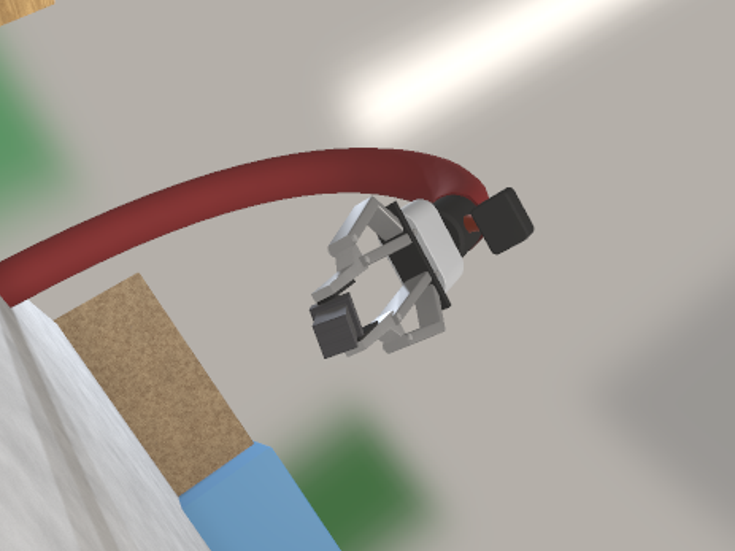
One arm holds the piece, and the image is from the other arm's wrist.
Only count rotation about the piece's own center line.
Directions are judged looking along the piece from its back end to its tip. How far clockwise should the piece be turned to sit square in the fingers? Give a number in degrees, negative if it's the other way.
10
